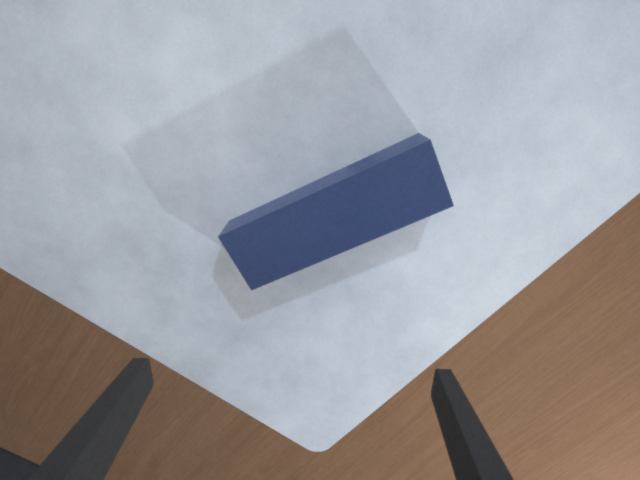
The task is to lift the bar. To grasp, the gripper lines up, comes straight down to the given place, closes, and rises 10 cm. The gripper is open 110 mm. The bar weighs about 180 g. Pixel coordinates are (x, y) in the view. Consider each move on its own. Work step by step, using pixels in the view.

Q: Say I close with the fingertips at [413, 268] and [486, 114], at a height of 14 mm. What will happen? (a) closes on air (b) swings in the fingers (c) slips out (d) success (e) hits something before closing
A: Way in: clear.
The fingers overlap it by 17 mm from their tips.
They meet a corner or a slope.
That's too steep for friction to hold.
Answer: c

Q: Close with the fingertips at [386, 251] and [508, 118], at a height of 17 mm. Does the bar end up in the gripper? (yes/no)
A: Way in: clear.
The fingers overlap it by 14 mm from their tips.
They meet a corner or a slope.
That's too steep for friction to hold.
Answer: no

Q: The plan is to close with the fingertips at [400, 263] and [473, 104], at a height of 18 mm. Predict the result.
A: Way in: clear.
The fingers overlap it by 13 mm from their tips.
They meet a corner or a slope.
That's too steep for friction to hold.
Answer: It slips out as the fingers close.
